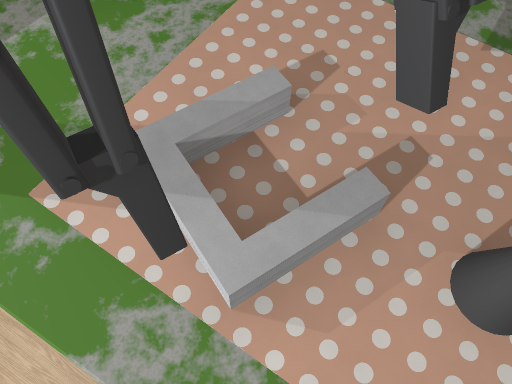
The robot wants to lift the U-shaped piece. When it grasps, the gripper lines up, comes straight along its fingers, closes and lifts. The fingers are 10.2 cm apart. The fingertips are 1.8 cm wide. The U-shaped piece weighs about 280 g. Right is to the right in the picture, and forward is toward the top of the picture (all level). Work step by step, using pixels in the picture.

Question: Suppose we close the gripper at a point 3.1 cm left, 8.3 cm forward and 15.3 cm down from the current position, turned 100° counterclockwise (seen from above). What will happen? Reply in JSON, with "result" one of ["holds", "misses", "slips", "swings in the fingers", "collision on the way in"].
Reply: Open fingertips: [194, 138] and [281, 225]
Their height above the table: 0.8 cm
Way in: a finger hits the U-shaped piece at [261, 229].
Answer: {"result": "collision on the way in"}
